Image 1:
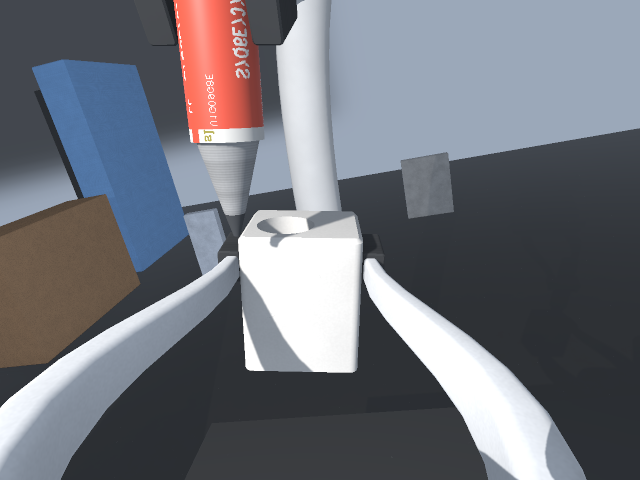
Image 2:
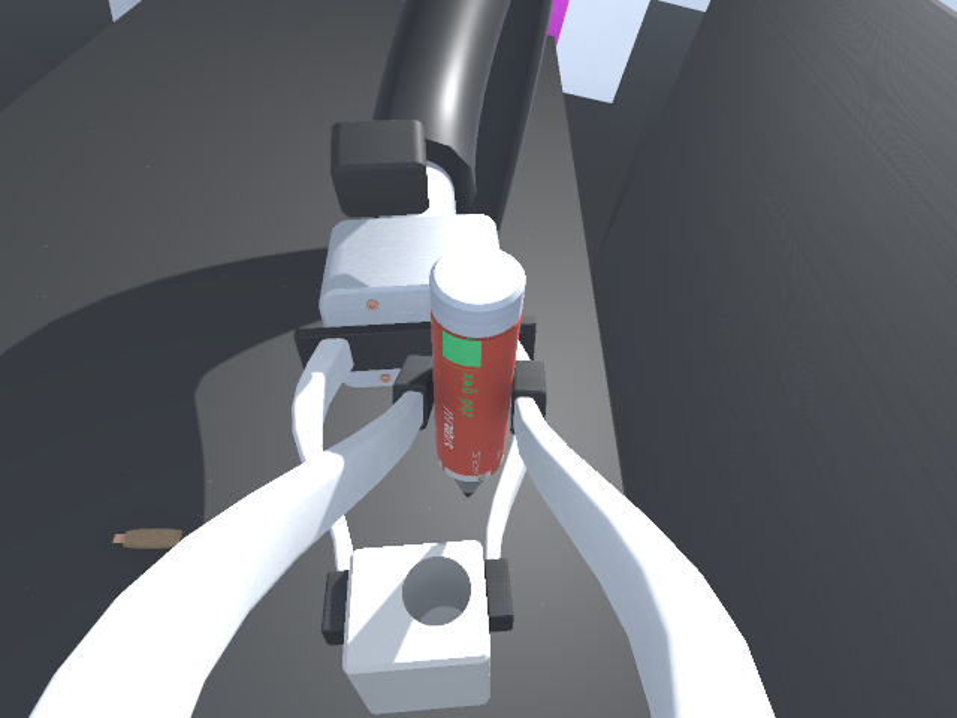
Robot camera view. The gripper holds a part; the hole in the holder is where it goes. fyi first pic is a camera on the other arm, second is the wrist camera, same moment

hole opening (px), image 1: (285, 224)
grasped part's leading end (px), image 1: (237, 235)
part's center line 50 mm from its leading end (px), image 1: (219, 40)
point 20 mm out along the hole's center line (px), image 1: (284, 167)
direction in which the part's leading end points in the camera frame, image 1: [0.03, 0.96, 0.29]
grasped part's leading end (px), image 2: (468, 494)
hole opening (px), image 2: (436, 589)
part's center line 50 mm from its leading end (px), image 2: (472, 401)
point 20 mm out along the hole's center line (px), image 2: (432, 561)
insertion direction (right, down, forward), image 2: [0.00, 0.67, 0.74]
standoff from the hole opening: 5.2 mm
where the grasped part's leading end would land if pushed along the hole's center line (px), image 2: (468, 502)
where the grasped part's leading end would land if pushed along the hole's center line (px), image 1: (238, 252)

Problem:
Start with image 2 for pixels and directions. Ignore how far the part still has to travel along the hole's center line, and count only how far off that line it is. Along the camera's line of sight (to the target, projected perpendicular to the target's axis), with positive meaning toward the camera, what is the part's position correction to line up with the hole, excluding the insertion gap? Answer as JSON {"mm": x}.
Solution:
{"mm": 26.5}

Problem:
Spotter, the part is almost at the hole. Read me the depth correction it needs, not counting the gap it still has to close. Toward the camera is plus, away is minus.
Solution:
+26.5 mm

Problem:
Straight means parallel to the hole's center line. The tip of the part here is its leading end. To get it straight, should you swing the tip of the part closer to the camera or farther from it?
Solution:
closer

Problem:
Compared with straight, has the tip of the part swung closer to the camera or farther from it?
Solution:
farther

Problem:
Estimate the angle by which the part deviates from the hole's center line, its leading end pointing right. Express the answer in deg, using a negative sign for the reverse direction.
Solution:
-2

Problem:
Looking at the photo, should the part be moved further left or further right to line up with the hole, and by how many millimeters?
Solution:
Further left, 11.9 mm

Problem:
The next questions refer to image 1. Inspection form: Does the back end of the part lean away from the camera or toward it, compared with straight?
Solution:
The back end leans 2° away from the camera.

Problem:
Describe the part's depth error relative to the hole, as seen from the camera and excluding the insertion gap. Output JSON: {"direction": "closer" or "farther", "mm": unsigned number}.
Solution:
{"direction": "closer", "mm": 24.8}
